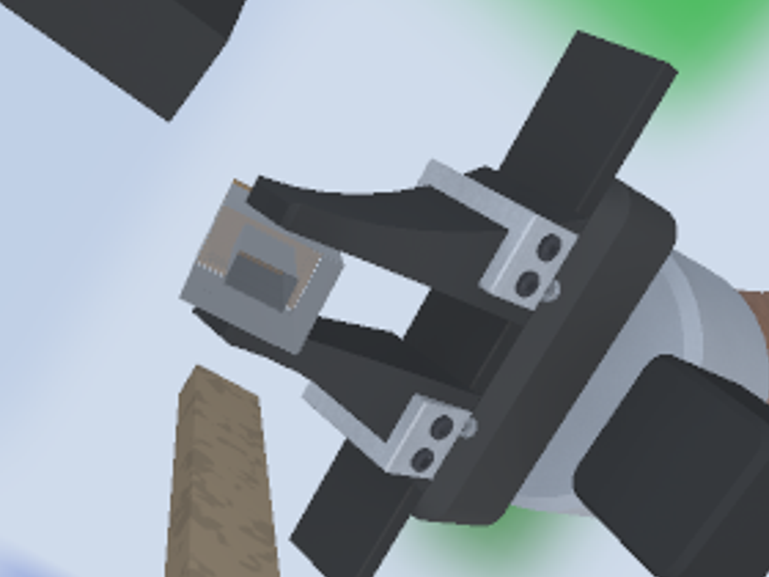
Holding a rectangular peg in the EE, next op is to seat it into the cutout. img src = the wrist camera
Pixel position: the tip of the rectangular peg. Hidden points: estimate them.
(219, 395)
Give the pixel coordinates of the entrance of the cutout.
(261, 282)
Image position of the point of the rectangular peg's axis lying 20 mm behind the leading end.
(220, 453)
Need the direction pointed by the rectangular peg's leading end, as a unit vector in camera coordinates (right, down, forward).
[-0.04, -0.38, 0.92]
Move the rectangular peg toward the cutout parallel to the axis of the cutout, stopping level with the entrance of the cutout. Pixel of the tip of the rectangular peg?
(226, 353)
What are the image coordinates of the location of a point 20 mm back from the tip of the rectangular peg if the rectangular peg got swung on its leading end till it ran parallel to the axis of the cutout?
(210, 443)
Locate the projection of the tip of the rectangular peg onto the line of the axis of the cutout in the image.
(258, 314)
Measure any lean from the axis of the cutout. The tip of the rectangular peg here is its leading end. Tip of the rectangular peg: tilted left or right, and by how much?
Left by 3°
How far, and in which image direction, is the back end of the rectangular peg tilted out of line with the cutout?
3° to the right
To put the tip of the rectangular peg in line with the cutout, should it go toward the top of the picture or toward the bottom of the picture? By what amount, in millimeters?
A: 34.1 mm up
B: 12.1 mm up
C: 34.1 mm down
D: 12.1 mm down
B
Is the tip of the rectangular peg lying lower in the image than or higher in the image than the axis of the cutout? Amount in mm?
12.1 mm lower
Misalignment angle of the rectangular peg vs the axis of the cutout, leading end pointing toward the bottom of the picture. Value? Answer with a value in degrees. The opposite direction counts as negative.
-4
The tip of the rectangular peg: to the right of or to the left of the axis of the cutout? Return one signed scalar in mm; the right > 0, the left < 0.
-5.8
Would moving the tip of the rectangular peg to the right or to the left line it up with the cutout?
right
